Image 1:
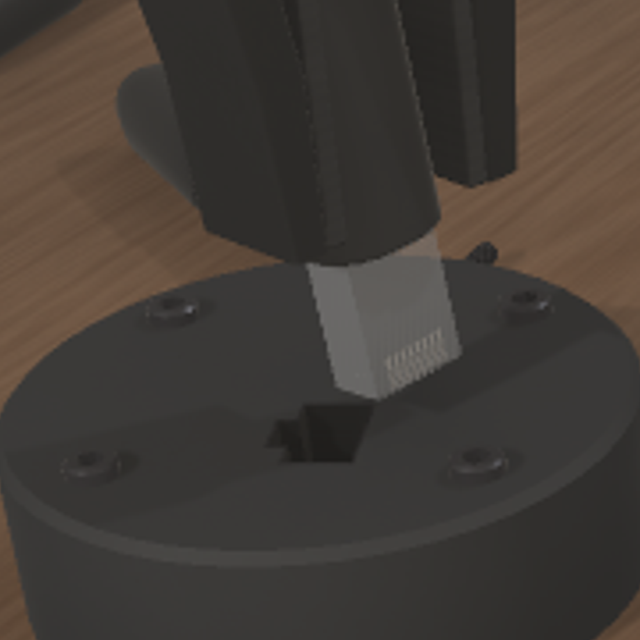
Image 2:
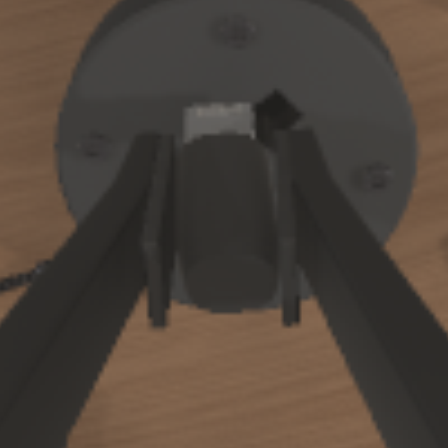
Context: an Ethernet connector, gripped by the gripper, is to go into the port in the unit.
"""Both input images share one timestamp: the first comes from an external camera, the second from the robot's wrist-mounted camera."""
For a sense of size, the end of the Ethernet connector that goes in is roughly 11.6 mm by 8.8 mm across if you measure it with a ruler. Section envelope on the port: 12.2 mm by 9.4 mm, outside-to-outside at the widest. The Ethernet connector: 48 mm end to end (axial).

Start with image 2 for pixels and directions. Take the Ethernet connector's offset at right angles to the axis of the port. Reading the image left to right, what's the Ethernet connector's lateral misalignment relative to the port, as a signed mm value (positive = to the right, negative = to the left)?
-8.2 mm
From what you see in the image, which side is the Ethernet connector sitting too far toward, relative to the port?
The left
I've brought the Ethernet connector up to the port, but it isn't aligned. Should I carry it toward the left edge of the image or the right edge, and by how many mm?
The right edge, 8.2 mm
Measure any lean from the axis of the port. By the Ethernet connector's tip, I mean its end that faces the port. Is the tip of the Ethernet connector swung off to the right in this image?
No.
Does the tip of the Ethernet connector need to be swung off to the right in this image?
Yes.
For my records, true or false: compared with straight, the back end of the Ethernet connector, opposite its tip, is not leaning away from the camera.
False
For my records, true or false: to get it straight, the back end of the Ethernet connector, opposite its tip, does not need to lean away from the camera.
True
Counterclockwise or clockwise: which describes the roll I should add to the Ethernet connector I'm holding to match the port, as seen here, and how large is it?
Counterclockwise, 39°.
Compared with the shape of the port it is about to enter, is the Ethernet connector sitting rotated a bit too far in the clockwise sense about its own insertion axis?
Yes
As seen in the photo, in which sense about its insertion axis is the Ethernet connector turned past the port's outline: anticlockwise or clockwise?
clockwise
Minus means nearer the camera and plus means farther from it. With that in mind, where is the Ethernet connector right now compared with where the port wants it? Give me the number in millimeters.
-2.6 mm
